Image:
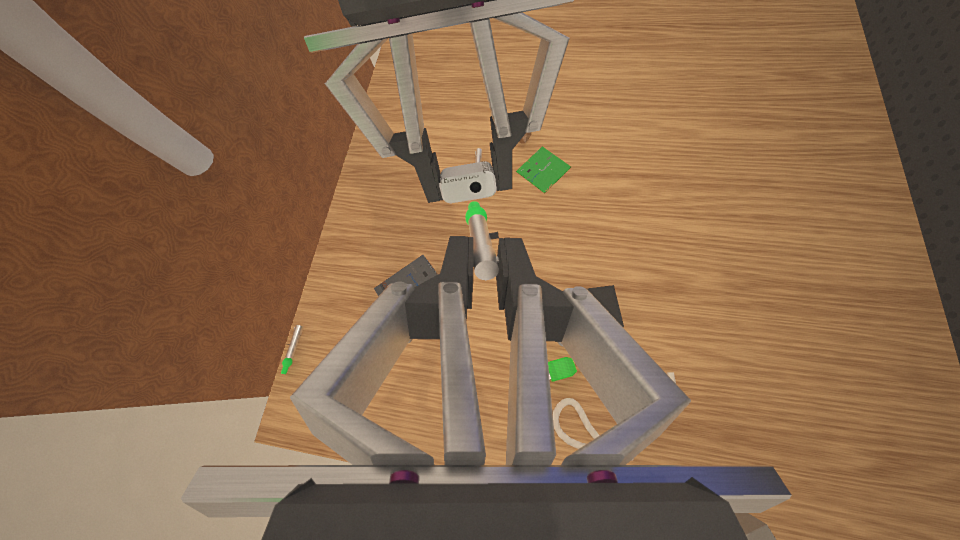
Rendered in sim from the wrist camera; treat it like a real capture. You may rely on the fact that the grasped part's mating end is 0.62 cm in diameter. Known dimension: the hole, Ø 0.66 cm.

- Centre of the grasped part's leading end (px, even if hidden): (473, 205)
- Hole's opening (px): (475, 187)
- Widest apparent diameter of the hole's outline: 12 px
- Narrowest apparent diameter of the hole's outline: 11 px
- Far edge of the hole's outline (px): (476, 192)
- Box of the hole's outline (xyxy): [469, 181, 481, 192]
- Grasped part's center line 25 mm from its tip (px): (478, 229)
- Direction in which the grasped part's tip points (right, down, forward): [-0.10, -0.58, 0.81]
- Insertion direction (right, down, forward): [-0.06, -0.61, 0.79]
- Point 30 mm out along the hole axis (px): (478, 213)
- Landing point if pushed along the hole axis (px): (472, 192)

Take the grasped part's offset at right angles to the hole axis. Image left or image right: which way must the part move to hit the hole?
Image right

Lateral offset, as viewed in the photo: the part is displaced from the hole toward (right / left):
Left

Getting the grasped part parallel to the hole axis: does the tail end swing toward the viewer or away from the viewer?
Away

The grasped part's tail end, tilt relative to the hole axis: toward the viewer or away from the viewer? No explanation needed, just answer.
Toward

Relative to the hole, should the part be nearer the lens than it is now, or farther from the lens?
Nearer

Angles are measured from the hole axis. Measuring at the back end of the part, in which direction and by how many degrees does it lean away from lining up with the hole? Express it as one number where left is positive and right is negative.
-3°
